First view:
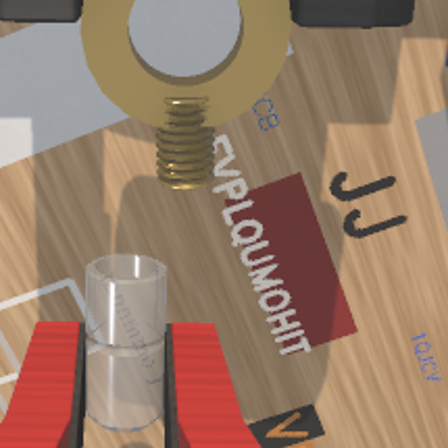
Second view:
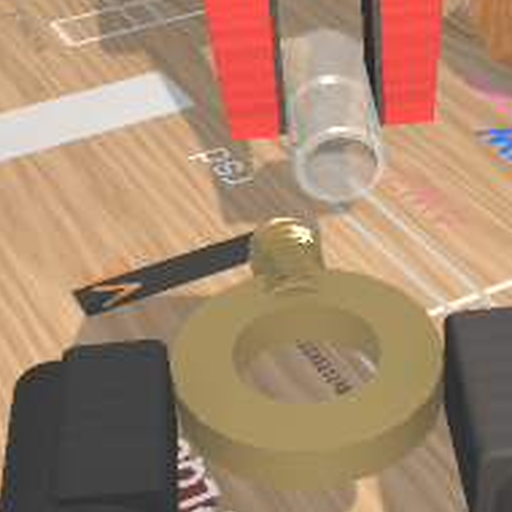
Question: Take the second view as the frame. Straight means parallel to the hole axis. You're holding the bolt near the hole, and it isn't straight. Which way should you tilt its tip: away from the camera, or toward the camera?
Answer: toward

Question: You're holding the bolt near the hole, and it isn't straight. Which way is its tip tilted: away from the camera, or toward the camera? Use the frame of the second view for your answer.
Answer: away

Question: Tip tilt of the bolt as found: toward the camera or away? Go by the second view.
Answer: As found, the tip is tilted 5° away from the camera.

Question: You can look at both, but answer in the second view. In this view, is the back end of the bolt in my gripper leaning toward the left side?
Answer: No

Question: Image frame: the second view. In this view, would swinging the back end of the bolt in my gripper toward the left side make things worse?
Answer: No

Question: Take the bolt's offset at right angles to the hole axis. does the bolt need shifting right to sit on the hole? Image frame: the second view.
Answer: yes
